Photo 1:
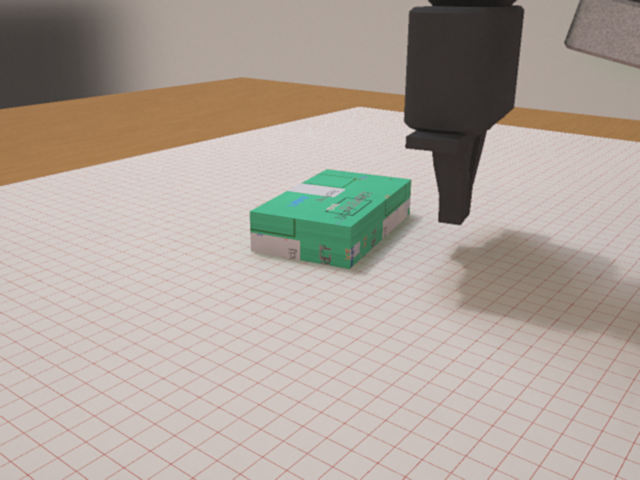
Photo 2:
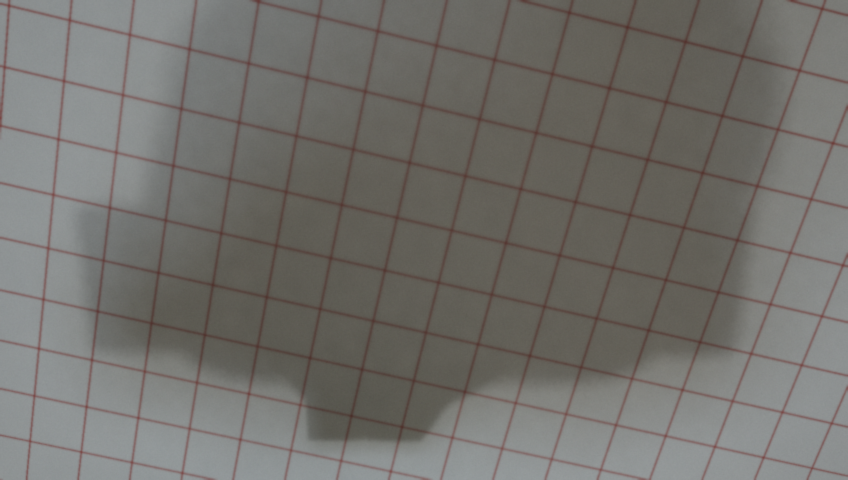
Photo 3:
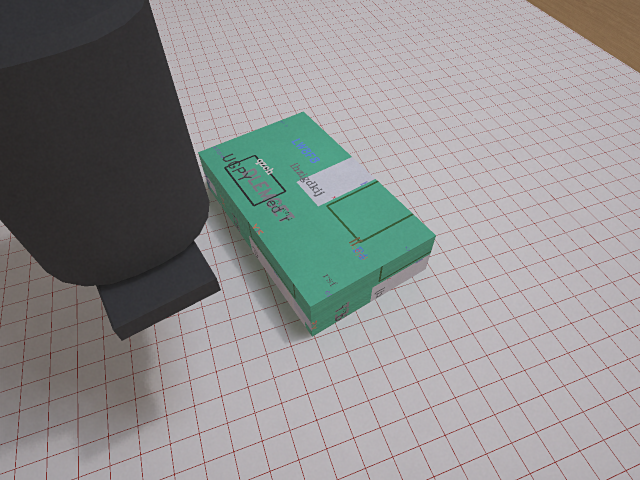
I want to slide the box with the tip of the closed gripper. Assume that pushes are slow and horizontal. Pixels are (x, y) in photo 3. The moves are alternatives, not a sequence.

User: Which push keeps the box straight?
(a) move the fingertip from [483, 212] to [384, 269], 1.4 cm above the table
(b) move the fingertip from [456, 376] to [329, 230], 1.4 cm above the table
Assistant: (b)

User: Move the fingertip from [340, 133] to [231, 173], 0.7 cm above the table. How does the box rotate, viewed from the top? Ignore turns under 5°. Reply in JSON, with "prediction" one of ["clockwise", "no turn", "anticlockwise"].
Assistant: {"prediction": "anticlockwise"}

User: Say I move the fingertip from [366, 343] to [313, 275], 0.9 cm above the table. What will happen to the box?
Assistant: It slides, and turns clockwise by about 5° (seen from above).

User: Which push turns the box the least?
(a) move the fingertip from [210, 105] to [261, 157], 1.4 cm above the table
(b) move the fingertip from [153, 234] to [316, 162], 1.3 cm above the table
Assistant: (a)

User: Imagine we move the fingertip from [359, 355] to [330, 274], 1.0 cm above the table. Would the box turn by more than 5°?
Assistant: No.

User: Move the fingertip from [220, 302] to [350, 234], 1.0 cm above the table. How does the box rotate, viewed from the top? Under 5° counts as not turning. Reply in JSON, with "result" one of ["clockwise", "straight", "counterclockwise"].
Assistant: {"result": "counterclockwise"}

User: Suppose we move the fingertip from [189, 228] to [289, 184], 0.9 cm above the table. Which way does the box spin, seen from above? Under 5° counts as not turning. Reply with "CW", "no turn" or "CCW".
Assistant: CW

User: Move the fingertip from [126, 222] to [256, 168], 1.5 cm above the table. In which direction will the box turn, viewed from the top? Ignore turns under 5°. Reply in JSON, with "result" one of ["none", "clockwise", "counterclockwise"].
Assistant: {"result": "clockwise"}

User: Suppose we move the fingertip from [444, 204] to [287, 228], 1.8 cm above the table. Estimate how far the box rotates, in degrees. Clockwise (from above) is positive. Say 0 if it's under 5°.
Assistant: 24
